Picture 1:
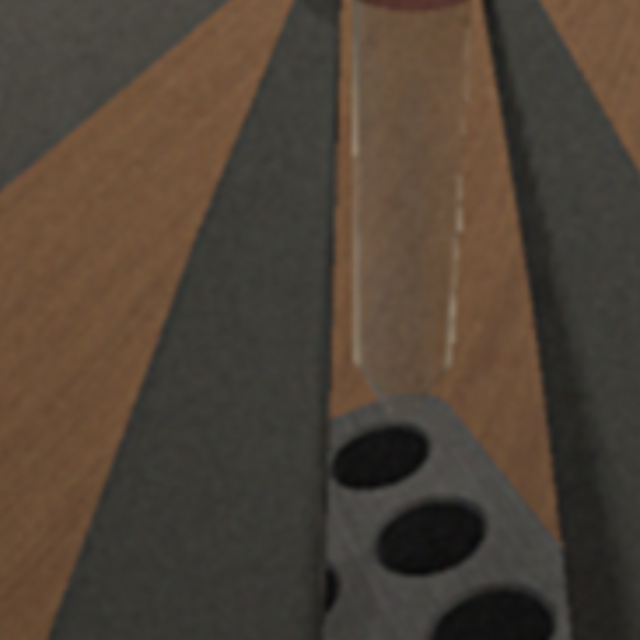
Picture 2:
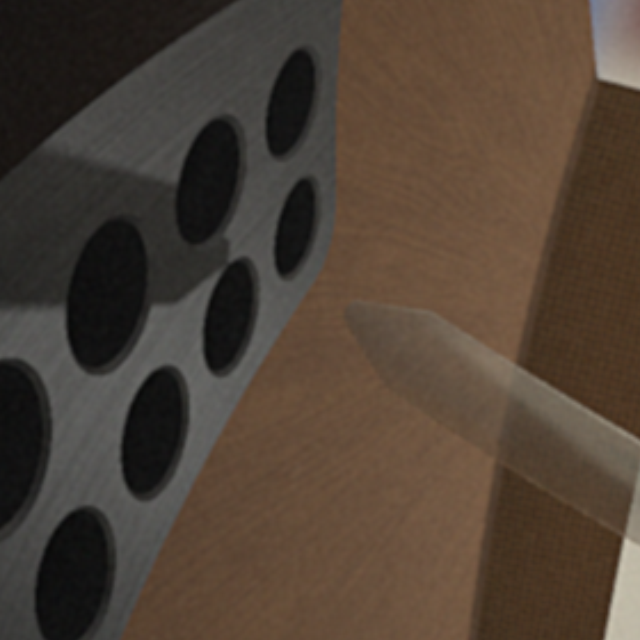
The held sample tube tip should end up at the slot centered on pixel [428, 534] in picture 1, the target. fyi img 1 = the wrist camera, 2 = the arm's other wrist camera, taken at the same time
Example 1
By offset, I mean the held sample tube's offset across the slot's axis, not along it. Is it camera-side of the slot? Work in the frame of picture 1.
No.
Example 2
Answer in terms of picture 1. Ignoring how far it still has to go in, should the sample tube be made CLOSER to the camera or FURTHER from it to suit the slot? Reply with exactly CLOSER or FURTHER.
CLOSER
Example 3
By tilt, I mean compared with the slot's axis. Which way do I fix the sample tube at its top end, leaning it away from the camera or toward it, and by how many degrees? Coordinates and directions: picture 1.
Away from the camera, 13.6°
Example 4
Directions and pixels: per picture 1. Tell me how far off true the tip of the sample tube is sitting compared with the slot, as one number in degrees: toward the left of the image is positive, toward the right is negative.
12.1°
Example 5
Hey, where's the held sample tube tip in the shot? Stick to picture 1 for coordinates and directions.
(401, 411)
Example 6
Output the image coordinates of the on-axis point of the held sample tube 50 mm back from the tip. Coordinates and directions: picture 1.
(408, 177)
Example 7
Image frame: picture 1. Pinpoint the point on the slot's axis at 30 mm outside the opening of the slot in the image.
(386, 398)
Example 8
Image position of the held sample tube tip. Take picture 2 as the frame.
(349, 309)
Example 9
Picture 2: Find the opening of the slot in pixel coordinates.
(232, 317)
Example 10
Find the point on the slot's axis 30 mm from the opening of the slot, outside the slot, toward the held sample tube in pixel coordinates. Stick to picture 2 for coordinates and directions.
(389, 359)
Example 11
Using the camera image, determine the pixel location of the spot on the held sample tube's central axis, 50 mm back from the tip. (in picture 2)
(585, 461)
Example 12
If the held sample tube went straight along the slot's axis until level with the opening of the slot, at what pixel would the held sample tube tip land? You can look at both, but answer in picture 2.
(267, 288)
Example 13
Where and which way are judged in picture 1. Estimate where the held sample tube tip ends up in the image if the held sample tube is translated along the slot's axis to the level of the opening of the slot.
(423, 485)
